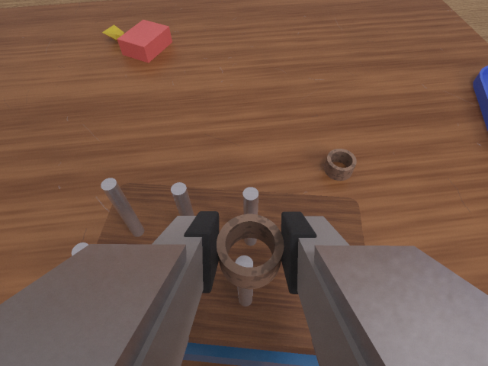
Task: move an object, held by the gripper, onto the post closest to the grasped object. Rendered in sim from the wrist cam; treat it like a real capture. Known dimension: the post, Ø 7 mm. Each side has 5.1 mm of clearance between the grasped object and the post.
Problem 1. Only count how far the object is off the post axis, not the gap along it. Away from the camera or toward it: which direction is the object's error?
Away from the camera.
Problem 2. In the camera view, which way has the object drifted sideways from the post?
To the right
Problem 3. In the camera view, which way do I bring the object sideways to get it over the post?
To the left
